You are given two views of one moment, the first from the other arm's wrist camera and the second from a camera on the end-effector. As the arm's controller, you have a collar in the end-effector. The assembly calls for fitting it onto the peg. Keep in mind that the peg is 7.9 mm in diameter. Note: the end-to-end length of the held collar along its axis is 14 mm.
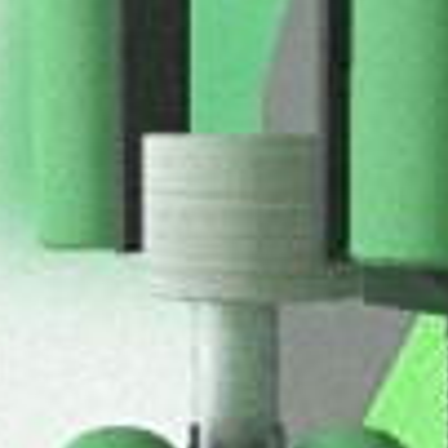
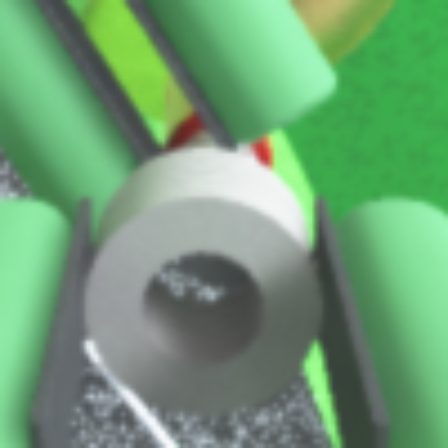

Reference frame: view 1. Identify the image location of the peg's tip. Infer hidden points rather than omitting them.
(235, 294)
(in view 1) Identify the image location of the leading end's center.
(253, 292)
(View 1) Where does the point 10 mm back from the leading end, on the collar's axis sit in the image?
(254, 177)
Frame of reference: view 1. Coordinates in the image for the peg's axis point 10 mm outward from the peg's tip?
(236, 180)
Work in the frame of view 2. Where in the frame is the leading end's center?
(202, 249)
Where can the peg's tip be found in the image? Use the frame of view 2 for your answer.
(223, 249)
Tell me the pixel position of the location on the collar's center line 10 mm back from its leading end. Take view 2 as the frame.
(202, 292)
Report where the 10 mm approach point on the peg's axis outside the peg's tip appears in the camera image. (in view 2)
(226, 291)
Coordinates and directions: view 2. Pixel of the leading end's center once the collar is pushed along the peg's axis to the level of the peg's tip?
(202, 248)
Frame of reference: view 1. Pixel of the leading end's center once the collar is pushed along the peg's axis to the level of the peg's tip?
(253, 295)
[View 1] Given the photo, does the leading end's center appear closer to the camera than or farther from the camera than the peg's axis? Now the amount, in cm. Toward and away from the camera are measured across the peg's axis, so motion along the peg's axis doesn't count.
0.10 cm closer
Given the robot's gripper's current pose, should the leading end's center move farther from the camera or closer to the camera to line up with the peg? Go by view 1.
farther
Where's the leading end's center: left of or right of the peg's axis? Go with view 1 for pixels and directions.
right
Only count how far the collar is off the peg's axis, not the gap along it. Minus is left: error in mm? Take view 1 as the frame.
1.6 mm
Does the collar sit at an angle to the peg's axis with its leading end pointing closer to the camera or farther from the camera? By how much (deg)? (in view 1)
0°
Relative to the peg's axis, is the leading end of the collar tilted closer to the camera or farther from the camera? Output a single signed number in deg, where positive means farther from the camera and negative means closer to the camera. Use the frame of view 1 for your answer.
0
